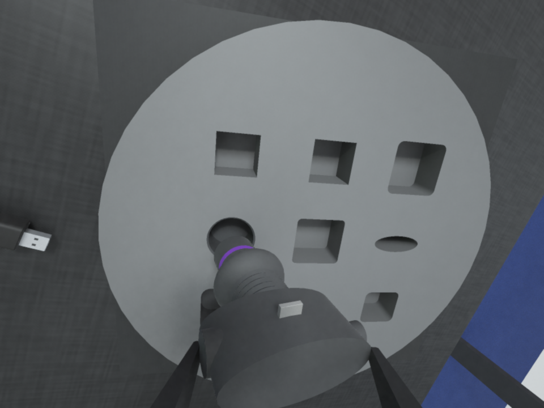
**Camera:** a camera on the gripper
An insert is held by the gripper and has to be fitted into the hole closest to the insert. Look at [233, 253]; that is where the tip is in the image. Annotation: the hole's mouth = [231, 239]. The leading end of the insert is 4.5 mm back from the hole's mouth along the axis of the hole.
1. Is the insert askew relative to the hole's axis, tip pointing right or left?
Left

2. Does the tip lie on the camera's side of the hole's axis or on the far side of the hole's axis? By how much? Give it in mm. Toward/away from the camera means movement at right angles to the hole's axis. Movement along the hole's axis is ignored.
7 mm to the far side

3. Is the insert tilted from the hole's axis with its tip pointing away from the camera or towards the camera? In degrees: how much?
1° towards
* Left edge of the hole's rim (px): [208, 241]
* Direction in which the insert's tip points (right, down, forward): [-0.38, -0.33, 0.86]
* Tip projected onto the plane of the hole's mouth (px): [233, 249]
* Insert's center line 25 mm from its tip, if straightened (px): [235, 278]
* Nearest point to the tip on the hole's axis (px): [231, 243]
